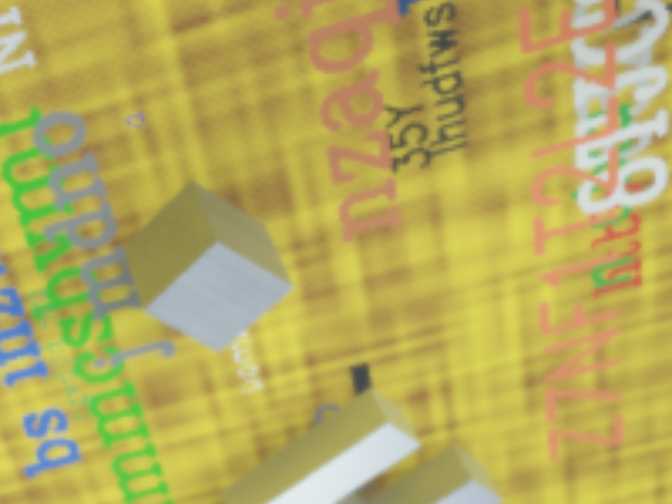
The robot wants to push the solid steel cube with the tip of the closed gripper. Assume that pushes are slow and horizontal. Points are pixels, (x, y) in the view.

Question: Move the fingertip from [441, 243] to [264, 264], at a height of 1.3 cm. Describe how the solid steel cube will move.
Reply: It slides along with almost no turn.

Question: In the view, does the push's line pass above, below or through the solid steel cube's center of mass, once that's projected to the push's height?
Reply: Through it

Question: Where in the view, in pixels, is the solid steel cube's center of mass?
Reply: [205, 266]
